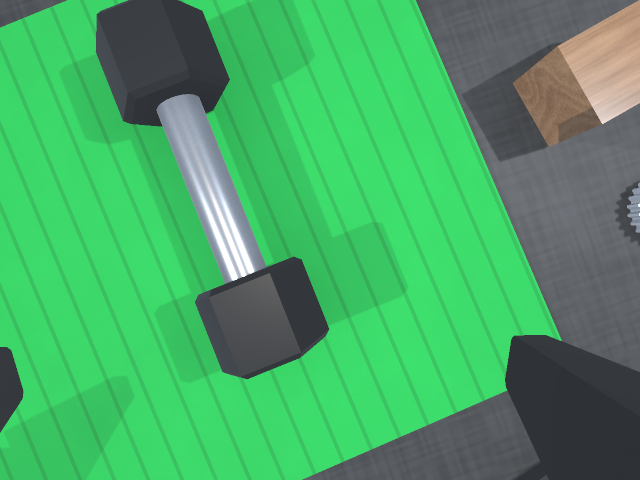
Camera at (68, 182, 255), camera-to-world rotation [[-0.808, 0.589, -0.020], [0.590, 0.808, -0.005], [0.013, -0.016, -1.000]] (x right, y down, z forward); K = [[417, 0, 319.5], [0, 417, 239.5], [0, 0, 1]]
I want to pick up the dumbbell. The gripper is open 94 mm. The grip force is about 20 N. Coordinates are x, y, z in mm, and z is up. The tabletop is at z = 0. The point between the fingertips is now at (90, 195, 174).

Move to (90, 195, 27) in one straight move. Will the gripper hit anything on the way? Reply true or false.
true
